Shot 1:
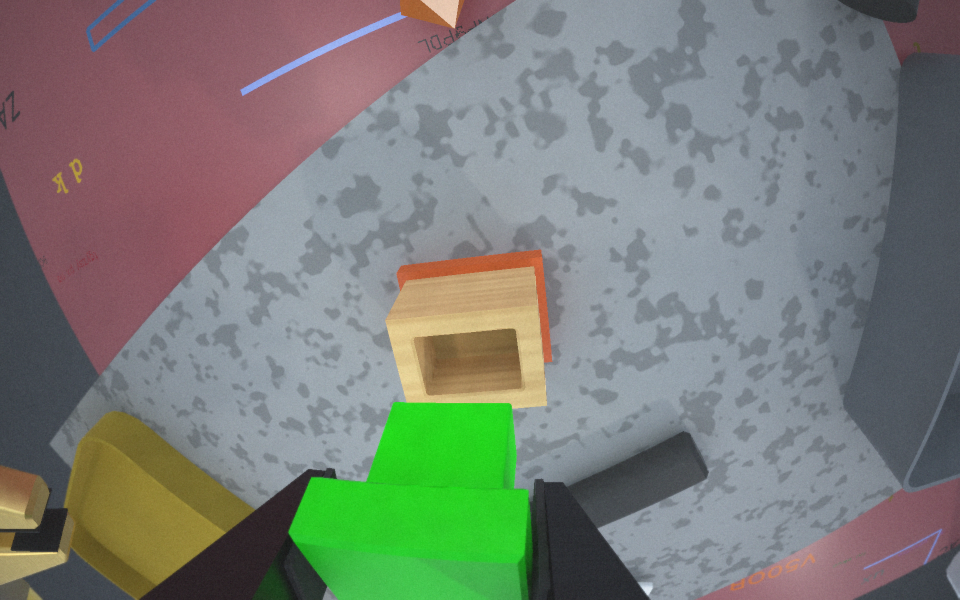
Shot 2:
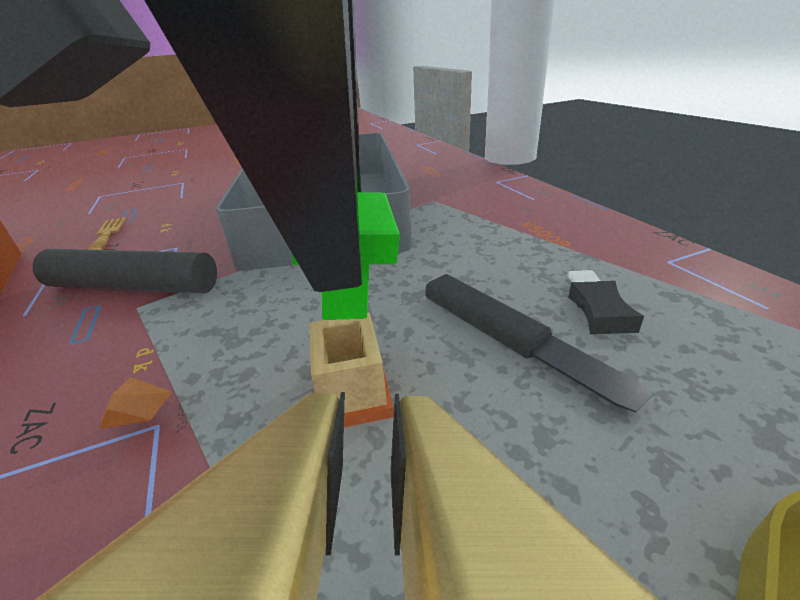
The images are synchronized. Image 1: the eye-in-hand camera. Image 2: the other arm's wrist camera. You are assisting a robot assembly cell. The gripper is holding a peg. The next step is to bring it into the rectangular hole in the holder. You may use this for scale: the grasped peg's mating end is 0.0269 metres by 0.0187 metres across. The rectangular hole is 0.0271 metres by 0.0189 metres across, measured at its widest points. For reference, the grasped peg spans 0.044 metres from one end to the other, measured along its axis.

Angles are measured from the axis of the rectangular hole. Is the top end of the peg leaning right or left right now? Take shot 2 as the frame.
Right
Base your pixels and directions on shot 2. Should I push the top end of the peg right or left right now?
Left
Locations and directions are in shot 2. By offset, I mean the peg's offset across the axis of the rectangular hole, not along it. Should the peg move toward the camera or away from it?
away
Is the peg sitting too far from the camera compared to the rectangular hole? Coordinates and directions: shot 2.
No
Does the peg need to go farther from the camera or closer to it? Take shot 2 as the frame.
Farther from the camera, by 1.2 mm.
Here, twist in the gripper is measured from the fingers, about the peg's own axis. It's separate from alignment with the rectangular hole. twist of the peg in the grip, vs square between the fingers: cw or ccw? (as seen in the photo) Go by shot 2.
ccw
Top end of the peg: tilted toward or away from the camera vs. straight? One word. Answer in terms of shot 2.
toward
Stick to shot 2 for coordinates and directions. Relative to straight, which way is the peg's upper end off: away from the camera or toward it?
Its upper end is off toward the camera.
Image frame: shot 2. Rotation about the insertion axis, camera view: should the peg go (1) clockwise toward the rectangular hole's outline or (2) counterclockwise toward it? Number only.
2
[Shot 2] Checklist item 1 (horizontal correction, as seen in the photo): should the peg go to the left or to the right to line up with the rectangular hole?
Left
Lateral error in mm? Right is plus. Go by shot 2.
3.1 mm
